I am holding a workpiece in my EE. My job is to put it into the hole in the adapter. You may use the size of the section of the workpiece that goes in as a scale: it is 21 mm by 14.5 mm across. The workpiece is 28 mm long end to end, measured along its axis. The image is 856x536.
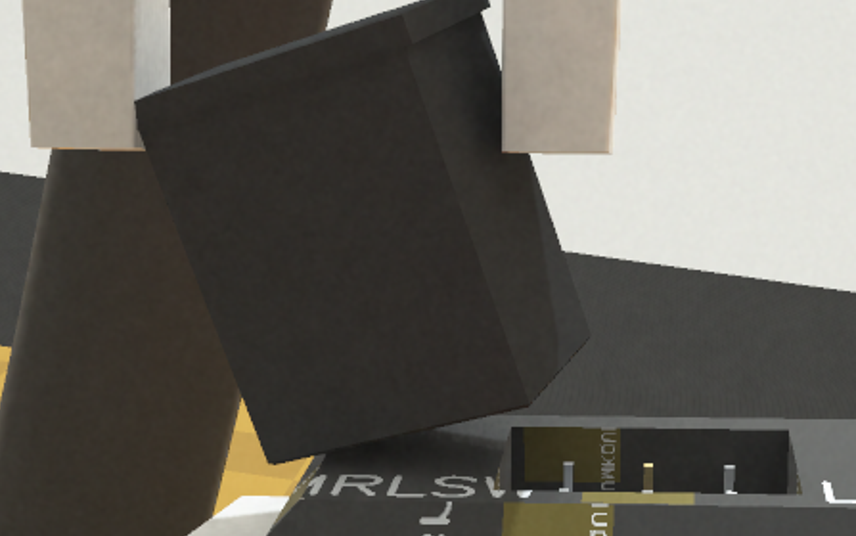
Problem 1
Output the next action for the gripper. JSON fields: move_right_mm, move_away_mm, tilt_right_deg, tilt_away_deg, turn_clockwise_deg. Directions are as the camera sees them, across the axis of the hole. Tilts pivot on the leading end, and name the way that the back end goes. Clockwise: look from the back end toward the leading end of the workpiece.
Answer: {"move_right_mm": 15.6, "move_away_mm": -2.1, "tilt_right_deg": 18, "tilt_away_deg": -1, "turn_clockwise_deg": -15}
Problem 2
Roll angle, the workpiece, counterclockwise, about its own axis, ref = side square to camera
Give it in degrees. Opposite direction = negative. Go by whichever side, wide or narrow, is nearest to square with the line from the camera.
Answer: -28
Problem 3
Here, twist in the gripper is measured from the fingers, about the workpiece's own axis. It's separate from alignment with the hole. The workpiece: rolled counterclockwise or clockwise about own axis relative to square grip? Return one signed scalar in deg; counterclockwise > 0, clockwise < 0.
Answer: -15
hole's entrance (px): x=648, y=458
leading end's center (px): x=434, y=401
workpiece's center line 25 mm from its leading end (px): x=315, y=76
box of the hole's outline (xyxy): [492, 426, 802, 494]
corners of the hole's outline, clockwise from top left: x=510, y=426, x=789, y=430, x=802, y=494, x=492, y=490
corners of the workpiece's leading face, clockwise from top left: x=269, y=467, x=351, y=396, x=592, y=338, x=531, y=407
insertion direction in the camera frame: [0.00, 0.97, 0.23]
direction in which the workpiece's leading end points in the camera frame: [0.31, 0.92, 0.21]
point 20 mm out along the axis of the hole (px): x=650, y=187
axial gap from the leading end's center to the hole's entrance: 4 mm
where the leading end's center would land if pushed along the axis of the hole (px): x=435, y=451
